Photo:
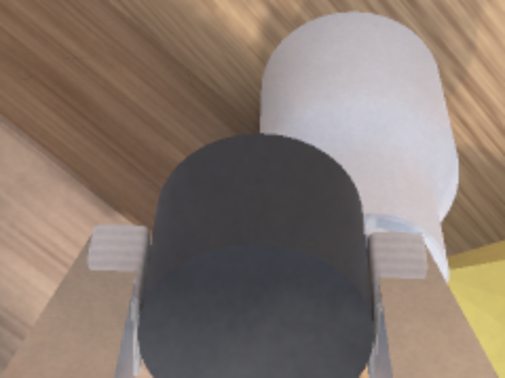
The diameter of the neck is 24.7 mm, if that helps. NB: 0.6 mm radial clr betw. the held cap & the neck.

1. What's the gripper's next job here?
Move the held cap 15.8 mm right and 14.5 mm away from the camera. Then guide it straight on.

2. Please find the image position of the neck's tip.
(368,280)

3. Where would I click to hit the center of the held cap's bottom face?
(259,218)

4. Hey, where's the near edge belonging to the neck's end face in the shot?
(367,218)

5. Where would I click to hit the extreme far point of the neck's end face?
(368,339)

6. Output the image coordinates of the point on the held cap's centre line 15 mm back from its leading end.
(257,288)

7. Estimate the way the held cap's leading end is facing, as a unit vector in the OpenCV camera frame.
[-0.01, -0.46, 0.89]

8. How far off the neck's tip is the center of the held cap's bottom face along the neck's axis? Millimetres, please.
2.6 mm

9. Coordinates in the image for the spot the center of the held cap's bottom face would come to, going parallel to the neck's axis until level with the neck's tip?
(260,207)

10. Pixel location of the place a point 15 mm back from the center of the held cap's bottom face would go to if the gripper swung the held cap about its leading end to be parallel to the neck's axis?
(257,288)

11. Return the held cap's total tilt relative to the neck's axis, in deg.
0.0
